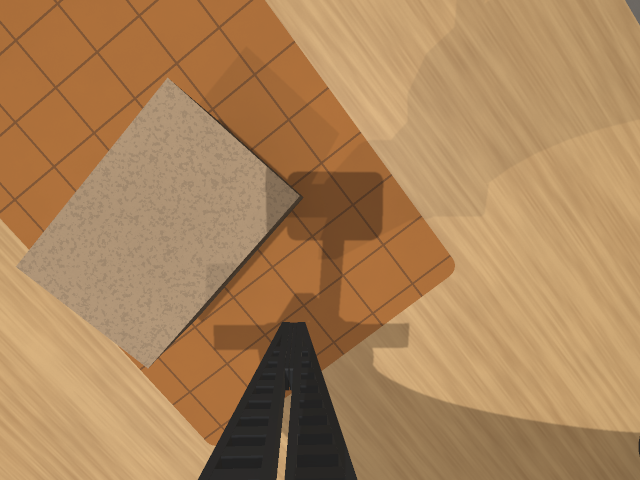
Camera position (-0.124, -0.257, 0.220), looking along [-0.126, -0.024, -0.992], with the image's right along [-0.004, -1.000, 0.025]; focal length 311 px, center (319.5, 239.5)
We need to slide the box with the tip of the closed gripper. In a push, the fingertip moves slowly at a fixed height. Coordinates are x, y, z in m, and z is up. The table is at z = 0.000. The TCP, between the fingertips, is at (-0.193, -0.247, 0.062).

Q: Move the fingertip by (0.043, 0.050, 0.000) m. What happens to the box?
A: It slides along with almost no turn.

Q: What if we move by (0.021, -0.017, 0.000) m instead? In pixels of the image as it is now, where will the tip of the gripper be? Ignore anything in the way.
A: (325, 293)

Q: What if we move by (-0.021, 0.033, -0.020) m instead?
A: (242, 350)

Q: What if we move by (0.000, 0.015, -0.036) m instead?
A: (274, 308)

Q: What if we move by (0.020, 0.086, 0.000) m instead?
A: (126, 296)
